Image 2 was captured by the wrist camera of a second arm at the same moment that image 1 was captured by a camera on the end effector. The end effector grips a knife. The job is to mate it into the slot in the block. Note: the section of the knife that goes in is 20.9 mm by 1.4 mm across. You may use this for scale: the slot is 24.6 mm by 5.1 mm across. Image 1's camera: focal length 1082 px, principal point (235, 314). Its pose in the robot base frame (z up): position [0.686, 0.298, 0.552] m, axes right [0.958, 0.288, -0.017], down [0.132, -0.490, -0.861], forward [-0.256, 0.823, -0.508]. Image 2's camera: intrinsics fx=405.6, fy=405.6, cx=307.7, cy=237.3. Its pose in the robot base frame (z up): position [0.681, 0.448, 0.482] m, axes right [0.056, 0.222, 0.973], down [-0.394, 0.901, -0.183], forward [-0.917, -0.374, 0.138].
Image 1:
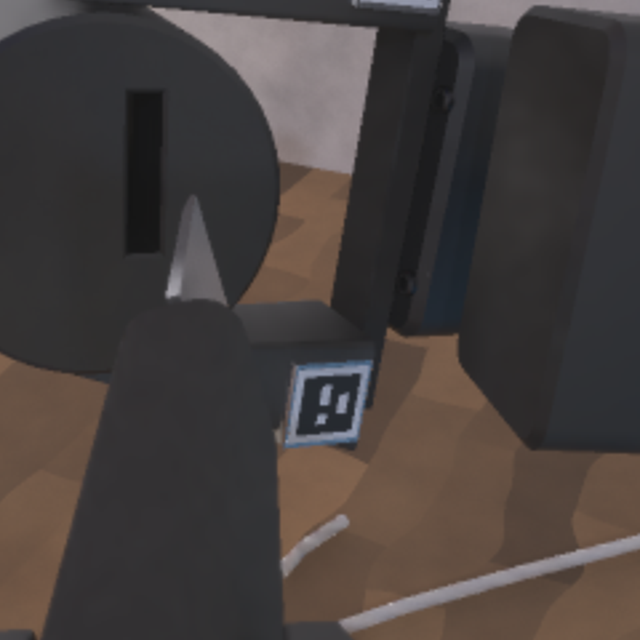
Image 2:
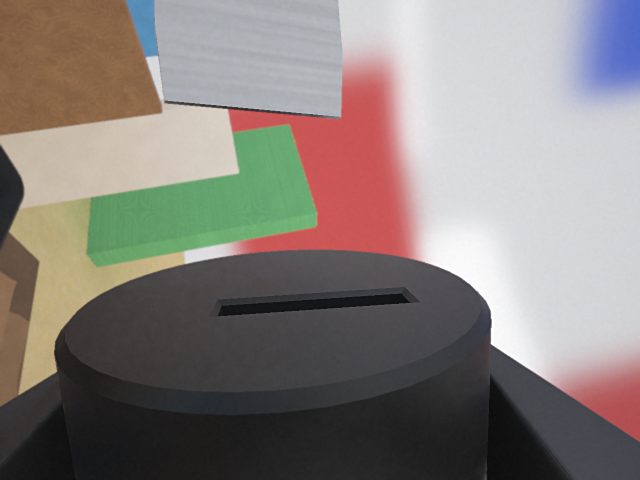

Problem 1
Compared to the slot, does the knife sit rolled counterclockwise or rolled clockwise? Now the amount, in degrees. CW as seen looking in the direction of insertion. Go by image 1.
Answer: counterclockwise, 17°
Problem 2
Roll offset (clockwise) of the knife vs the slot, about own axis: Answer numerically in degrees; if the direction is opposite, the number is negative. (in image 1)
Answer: -17
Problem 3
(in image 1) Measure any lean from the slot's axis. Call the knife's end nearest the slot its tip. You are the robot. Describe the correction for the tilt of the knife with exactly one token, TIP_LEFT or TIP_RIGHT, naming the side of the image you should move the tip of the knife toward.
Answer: TIP_LEFT
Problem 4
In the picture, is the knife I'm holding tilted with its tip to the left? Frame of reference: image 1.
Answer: No
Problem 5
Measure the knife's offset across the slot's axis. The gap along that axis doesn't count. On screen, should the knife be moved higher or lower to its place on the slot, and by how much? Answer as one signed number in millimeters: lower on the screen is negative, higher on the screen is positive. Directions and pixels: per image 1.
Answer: +5.5 mm
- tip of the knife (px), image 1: (212, 263)
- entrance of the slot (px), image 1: (145, 176)
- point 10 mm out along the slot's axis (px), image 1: (160, 196)
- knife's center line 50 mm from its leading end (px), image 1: (194, 456)
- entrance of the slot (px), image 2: (314, 300)
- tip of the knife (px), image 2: (258, 110)
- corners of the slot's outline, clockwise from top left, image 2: (221, 300), (401, 288), (413, 300), (215, 314)
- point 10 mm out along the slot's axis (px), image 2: (310, 224)
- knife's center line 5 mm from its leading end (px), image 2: (256, 67)
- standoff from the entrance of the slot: 2.35 cm
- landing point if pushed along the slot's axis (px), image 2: (272, 315)
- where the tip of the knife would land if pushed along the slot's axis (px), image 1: (171, 209)
